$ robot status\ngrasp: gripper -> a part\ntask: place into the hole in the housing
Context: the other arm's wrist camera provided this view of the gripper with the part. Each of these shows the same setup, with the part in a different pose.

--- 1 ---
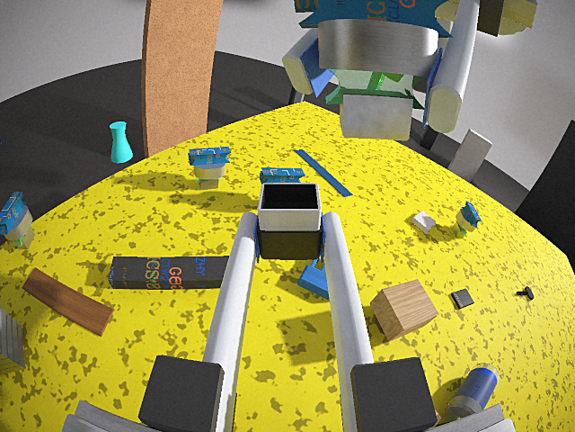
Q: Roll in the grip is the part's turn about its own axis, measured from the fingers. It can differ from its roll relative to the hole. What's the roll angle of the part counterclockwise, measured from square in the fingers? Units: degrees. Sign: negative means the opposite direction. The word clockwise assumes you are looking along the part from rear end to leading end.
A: +30.9

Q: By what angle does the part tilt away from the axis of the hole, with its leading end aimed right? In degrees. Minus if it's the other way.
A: +3.7

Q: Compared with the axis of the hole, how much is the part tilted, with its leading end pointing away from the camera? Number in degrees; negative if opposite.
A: -6.3

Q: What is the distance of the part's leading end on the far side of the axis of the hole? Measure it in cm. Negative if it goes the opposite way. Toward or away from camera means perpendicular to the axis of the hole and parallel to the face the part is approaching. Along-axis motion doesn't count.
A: -0.82

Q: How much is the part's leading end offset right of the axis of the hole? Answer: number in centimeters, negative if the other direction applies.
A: +2.90

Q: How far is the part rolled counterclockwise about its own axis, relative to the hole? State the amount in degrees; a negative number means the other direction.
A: -5.8

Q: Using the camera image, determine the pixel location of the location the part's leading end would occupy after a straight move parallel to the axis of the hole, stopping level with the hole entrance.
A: [356, 214]

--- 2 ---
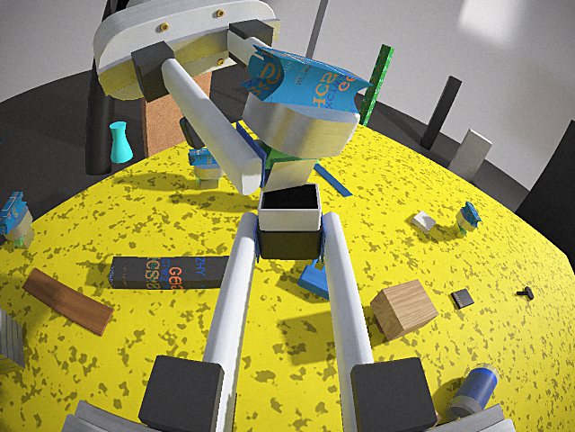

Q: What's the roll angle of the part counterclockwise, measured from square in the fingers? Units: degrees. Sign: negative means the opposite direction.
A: -3.5

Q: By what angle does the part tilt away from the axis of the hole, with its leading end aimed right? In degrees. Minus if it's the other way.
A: -20.3

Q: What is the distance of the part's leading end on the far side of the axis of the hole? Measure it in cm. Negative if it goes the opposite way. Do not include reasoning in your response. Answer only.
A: -0.39

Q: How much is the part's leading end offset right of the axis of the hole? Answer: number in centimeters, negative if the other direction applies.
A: -0.59

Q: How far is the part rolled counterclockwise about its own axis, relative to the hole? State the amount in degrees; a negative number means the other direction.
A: +37.7

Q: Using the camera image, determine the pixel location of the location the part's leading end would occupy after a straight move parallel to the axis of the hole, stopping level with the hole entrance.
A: [276, 201]

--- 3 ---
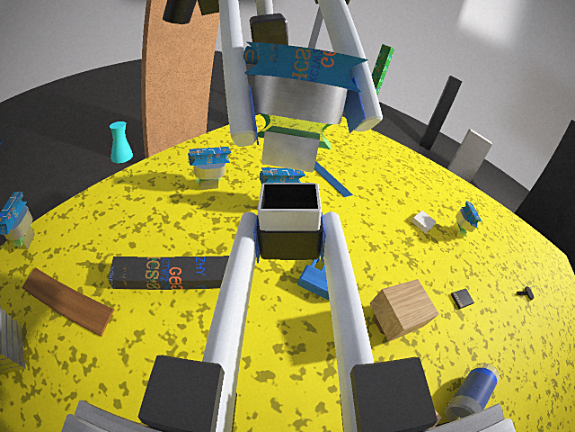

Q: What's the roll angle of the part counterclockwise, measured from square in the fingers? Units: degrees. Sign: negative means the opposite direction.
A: -16.5

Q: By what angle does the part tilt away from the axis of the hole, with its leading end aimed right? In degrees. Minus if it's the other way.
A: -8.9

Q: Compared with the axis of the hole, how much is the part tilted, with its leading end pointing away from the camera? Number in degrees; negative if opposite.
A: -12.8

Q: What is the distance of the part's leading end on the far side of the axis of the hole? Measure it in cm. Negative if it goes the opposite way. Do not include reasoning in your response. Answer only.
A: +0.40

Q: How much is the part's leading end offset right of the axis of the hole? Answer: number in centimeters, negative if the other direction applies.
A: 0.00

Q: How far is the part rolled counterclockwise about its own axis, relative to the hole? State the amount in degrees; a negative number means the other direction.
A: -7.6

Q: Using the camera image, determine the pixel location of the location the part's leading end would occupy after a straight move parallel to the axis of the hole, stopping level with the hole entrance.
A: [289, 190]

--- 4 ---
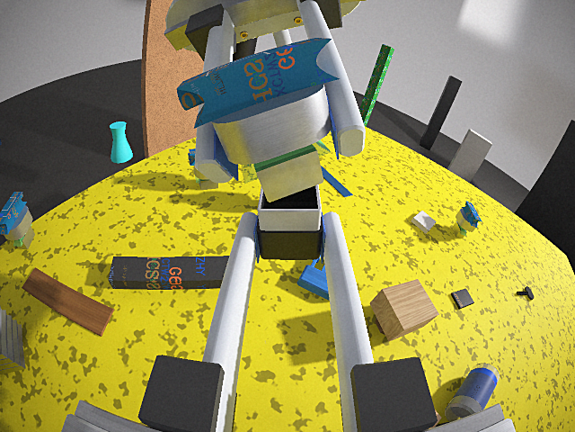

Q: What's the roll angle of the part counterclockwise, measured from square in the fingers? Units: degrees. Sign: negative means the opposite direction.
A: +15.4

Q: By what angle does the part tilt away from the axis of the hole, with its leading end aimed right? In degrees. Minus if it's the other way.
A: +13.8

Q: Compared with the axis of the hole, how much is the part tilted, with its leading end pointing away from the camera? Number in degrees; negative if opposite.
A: +1.1

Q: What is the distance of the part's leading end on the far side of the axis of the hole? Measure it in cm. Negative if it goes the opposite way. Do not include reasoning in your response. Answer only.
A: -1.05

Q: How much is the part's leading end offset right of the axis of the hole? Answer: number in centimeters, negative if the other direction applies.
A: +0.07

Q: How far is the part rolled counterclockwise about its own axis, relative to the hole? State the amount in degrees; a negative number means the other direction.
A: +15.4

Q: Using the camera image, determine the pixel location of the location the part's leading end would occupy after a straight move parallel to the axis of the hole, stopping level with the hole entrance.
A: [291, 211]

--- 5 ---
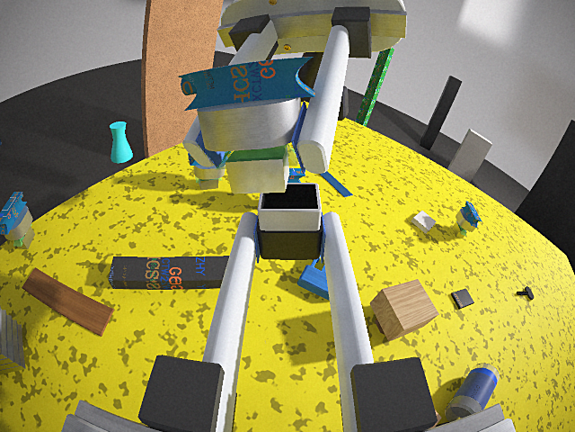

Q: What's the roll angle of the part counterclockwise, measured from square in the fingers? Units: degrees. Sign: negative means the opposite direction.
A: +13.1

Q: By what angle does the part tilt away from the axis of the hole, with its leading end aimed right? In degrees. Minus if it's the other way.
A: +3.6

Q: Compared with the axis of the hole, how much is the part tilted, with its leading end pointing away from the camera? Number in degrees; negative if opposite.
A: -6.9

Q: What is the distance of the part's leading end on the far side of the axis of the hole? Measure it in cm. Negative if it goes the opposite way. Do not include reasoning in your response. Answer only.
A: -0.47

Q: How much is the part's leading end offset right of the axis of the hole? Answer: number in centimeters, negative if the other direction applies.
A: -1.13

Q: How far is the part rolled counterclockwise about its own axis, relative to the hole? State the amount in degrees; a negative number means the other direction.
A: -4.6

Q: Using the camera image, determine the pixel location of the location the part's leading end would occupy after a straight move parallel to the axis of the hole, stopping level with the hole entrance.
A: [263, 204]

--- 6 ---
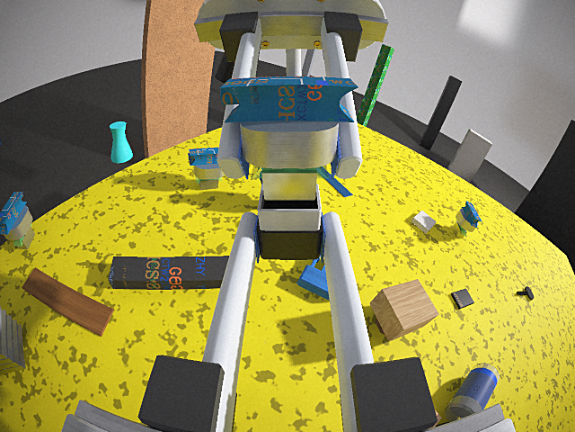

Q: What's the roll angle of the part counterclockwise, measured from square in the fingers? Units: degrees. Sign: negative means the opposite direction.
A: 0.0

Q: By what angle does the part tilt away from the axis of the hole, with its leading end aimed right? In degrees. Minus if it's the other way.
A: -0.1

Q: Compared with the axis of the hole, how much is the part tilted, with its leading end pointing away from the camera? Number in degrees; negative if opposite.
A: 0.0

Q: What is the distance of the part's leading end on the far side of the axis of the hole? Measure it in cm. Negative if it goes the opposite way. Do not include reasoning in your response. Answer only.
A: 0.00

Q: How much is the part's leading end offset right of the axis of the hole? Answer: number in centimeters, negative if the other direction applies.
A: +0.02

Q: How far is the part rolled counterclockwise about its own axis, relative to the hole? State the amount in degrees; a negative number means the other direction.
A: 0.0

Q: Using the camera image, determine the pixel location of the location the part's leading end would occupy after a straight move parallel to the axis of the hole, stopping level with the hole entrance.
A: [290, 195]

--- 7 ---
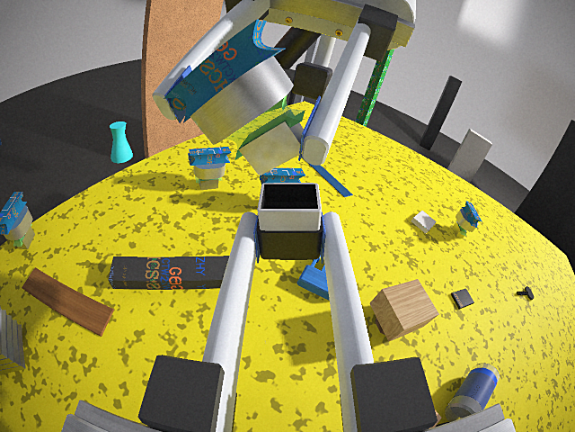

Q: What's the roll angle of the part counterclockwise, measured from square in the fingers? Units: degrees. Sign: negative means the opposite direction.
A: +12.8

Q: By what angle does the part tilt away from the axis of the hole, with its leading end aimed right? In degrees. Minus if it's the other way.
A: +32.4

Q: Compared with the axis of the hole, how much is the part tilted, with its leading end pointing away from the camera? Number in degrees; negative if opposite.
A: -6.9

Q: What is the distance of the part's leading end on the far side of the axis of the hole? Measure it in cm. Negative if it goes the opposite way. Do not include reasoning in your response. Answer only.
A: +0.01

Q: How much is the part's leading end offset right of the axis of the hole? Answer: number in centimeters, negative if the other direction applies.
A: -0.18

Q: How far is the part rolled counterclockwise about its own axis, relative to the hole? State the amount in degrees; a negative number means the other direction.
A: -6.4

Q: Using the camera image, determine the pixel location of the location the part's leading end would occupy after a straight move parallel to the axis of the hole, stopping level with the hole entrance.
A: [285, 195]

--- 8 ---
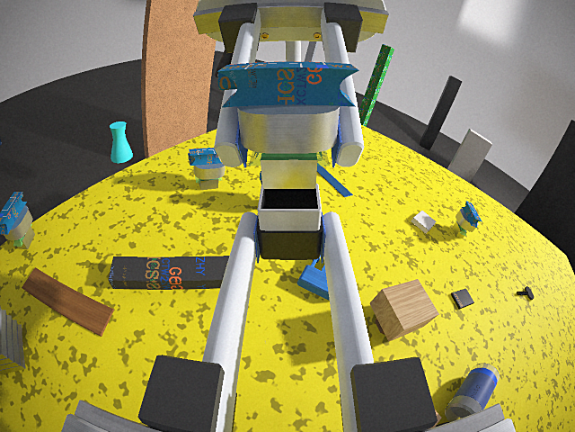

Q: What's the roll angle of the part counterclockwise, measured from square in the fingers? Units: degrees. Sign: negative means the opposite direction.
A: 0.0

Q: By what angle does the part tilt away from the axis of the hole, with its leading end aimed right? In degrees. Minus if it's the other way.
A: 0.0

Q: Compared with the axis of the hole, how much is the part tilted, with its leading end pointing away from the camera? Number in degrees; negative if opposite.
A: 0.0

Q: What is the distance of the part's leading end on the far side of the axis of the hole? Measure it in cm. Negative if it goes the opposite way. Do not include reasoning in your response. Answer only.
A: 0.00

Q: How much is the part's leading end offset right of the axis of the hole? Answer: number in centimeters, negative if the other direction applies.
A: 0.00

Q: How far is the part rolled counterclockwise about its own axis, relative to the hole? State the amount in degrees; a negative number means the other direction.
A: 0.0

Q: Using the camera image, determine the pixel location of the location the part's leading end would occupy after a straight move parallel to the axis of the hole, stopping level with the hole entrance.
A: [289, 195]
